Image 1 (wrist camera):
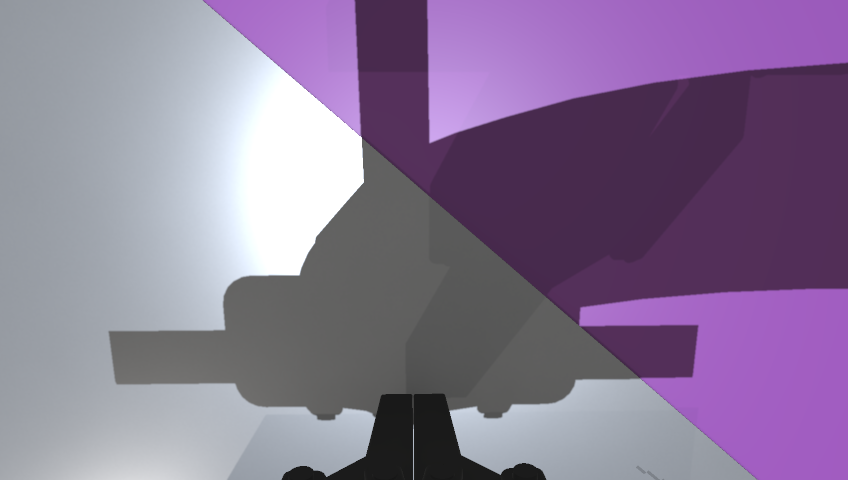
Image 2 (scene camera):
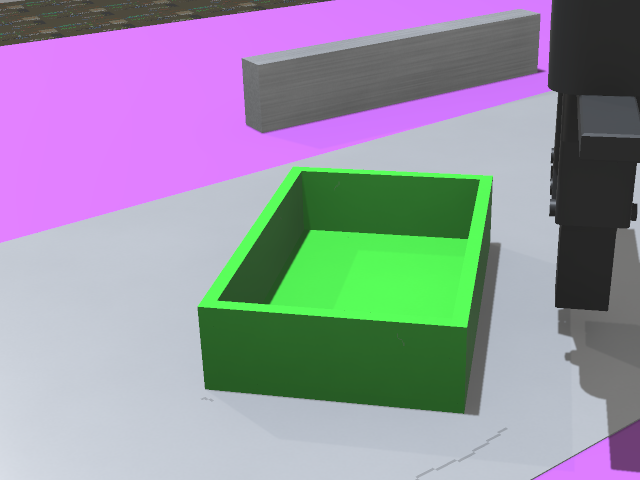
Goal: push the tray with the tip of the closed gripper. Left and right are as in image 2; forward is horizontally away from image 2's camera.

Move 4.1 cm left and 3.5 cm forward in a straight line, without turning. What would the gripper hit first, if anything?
The tray
